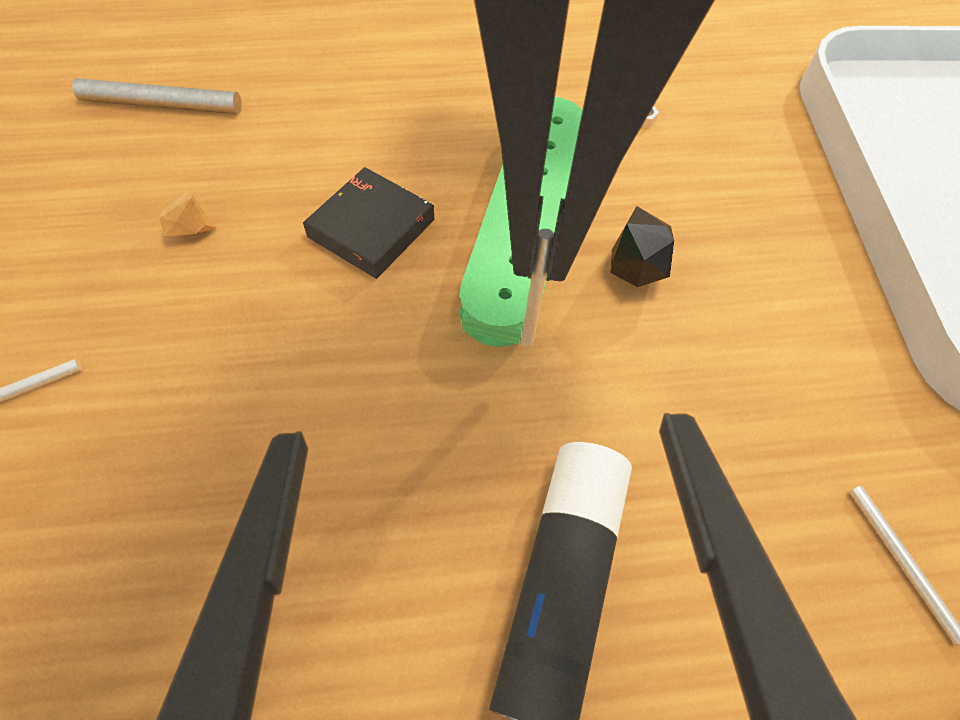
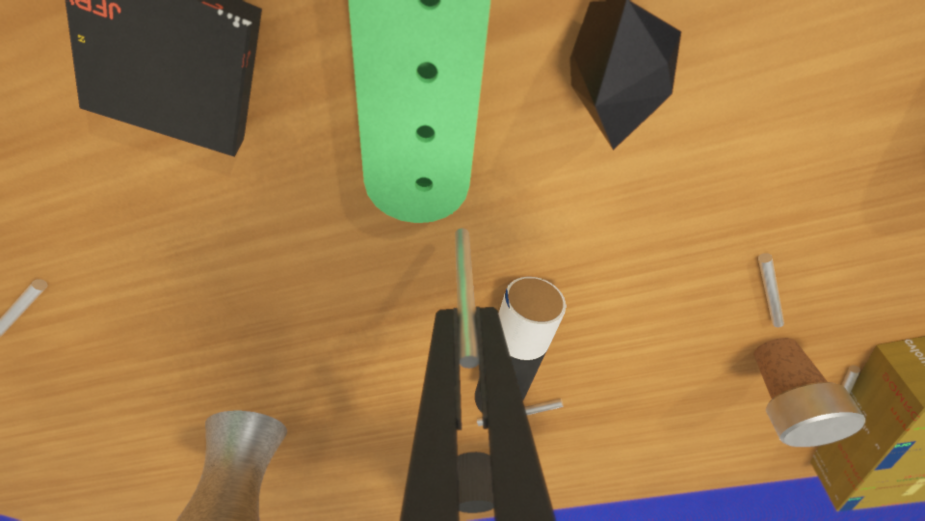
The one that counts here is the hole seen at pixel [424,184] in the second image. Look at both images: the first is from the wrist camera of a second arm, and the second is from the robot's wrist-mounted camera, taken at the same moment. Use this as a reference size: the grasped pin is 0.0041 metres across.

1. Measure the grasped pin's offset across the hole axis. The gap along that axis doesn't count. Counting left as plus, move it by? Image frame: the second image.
10 mm
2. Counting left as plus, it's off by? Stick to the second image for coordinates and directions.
-10 mm
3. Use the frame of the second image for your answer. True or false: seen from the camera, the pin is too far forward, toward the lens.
False
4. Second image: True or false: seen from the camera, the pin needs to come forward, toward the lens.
True
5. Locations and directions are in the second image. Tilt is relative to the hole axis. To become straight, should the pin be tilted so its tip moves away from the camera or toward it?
It should be tilted so its tip moves toward the camera.
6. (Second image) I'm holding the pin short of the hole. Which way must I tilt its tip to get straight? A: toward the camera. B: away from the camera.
A
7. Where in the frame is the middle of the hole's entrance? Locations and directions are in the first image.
(505, 293)
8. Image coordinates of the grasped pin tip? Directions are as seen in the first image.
(527, 341)
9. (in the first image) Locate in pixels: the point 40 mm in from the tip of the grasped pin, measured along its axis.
(543, 247)
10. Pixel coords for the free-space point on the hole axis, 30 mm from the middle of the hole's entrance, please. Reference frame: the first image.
(511, 232)
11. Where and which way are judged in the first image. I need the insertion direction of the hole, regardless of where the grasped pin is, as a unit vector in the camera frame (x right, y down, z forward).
[-0.02, 0.49, 0.87]
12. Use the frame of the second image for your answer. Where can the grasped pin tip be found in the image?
(461, 234)
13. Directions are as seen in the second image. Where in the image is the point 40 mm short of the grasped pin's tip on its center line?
(468, 344)
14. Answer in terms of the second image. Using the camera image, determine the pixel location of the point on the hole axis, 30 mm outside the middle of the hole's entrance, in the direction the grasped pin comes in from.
(420, 271)
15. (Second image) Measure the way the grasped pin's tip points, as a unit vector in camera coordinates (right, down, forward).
[-0.04, -0.63, 0.78]
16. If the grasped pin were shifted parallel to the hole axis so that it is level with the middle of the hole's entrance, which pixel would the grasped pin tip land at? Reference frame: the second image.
(461, 233)
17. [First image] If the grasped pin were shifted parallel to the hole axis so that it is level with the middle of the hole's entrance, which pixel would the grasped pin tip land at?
(526, 342)
